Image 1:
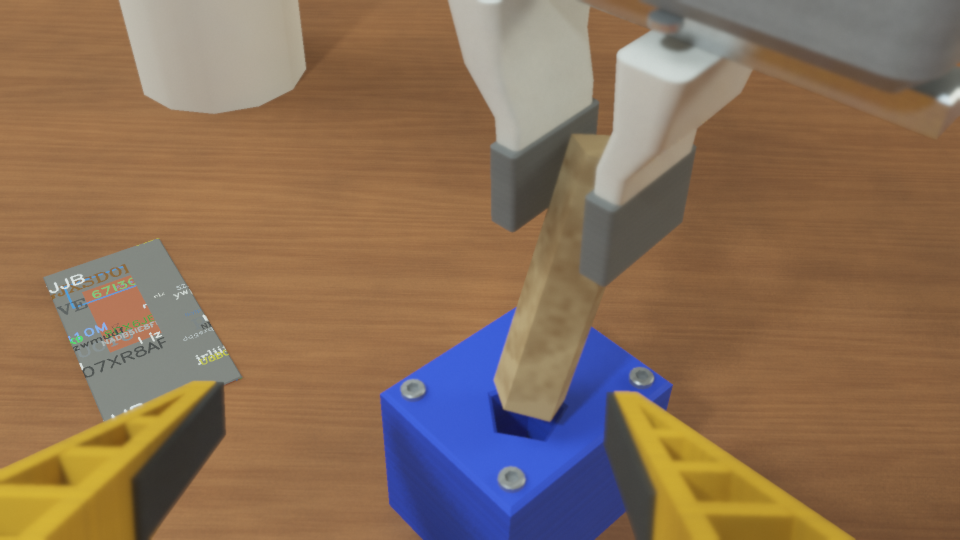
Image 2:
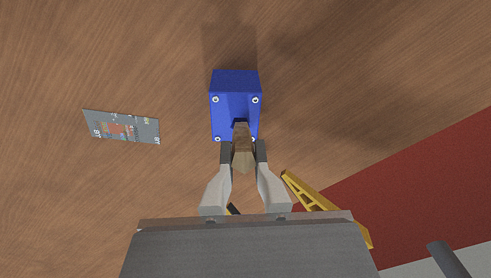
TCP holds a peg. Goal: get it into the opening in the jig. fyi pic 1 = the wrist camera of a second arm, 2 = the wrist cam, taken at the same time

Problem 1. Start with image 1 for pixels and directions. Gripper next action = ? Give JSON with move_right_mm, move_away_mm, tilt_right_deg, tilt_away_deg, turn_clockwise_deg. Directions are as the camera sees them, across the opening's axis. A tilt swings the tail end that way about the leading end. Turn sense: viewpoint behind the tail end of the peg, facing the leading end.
{"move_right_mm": -0.4, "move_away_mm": 1.2, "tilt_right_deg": -11, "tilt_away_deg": -14, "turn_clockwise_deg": 4}
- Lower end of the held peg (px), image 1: (528, 396)
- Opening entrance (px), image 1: (525, 409)
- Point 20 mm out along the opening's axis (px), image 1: (531, 348)
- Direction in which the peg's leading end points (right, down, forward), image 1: [-0.24, 0.85, 0.46]
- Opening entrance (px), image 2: (240, 124)
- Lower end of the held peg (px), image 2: (241, 129)
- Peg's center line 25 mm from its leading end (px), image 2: (242, 140)
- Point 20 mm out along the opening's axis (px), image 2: (240, 139)
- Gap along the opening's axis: 6.1 mm
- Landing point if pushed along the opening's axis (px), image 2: (241, 125)
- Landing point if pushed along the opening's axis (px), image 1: (527, 413)
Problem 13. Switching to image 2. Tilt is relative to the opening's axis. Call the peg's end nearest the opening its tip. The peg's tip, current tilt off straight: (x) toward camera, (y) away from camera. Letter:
y
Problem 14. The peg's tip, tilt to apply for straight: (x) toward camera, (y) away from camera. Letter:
x
